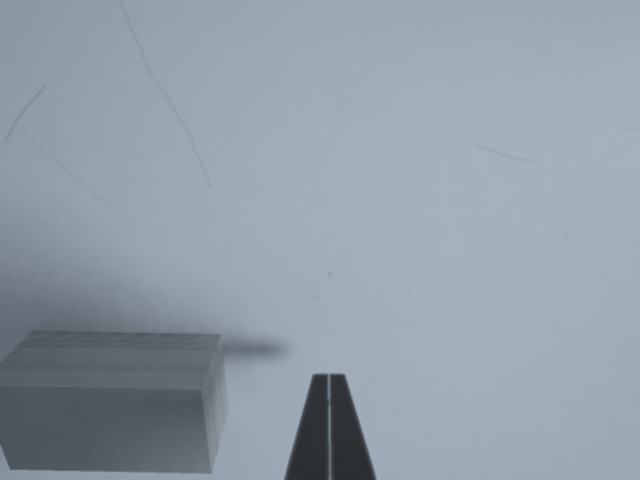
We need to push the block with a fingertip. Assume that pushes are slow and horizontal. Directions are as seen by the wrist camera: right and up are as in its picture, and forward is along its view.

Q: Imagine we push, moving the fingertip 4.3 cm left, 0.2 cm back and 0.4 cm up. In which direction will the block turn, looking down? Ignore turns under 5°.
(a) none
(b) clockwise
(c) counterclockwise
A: c
